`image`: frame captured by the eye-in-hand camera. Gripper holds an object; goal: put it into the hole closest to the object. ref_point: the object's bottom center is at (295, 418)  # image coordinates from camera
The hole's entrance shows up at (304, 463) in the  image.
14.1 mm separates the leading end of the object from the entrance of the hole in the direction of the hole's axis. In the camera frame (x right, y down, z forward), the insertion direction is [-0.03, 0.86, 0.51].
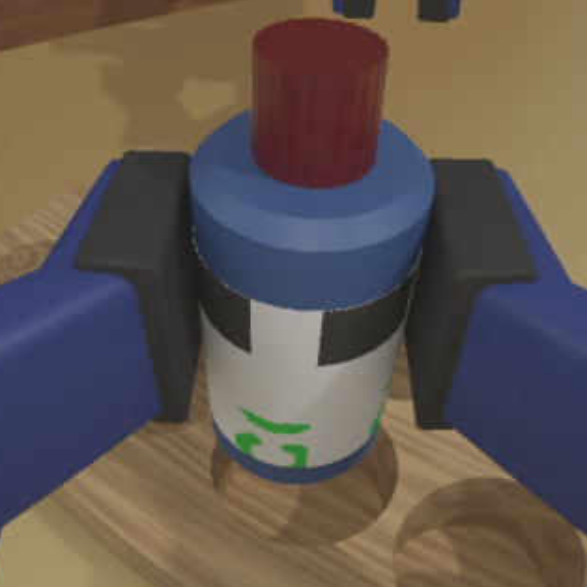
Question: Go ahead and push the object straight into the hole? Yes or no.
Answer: Yes. It's lined up and straight, so push it straight in.
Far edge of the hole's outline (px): (307, 390)
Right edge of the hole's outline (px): (398, 465)
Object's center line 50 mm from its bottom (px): (313, 148)
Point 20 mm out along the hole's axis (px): (308, 398)
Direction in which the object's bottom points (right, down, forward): [-0.05, 0.85, 0.53]
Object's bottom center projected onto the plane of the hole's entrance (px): (293, 462)
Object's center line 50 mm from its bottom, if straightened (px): (304, 141)
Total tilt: 2°
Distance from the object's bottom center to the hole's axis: 2 mm
